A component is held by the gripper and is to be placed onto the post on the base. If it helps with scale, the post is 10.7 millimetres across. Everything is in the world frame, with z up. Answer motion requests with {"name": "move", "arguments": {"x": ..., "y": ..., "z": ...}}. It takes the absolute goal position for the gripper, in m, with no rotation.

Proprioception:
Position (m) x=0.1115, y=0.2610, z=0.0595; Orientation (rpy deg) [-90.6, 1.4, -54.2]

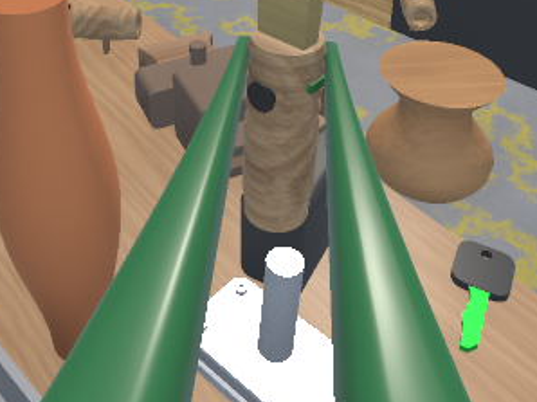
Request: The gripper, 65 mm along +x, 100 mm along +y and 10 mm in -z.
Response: {"name": "move", "arguments": {"x": 0.1765, "y": 0.3610, "z": 0.0495}}
